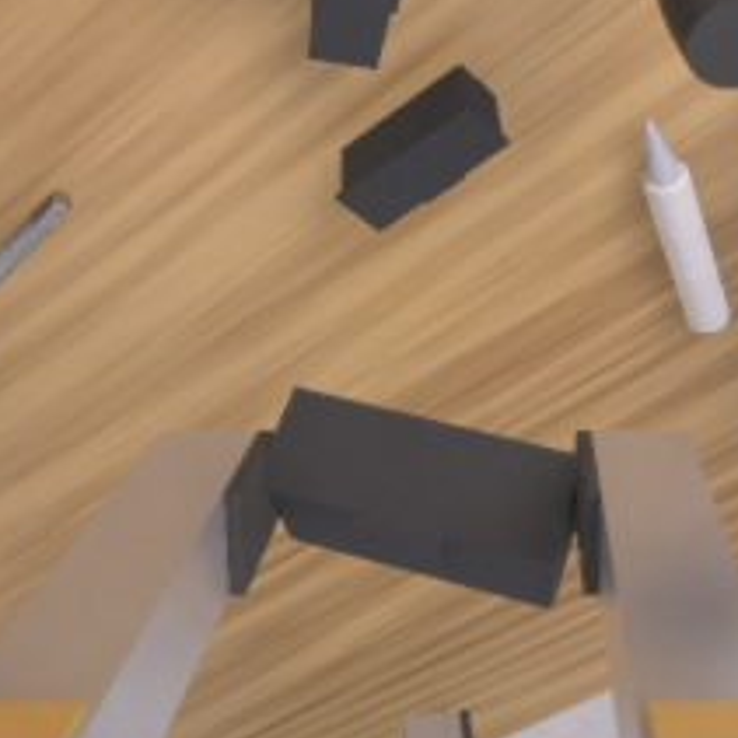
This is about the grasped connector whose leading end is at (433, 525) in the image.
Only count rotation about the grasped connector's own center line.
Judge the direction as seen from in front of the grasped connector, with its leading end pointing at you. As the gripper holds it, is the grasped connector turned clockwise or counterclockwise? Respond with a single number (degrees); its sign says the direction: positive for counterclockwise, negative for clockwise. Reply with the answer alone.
17
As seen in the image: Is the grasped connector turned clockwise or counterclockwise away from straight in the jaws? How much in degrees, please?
17° clockwise
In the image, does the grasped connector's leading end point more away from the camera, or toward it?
Away
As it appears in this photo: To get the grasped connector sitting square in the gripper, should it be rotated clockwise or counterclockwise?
Counterclockwise
